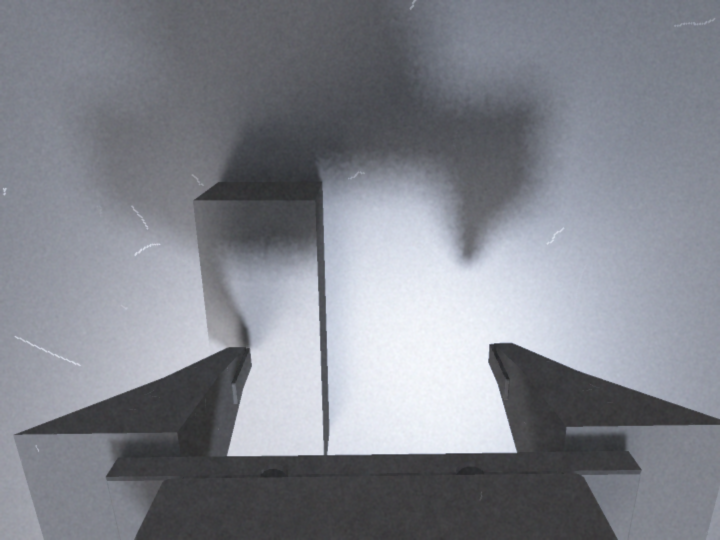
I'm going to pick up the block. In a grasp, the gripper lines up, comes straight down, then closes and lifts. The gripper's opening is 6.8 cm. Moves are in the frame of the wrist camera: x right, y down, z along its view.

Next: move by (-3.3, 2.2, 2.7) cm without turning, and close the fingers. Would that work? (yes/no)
yes
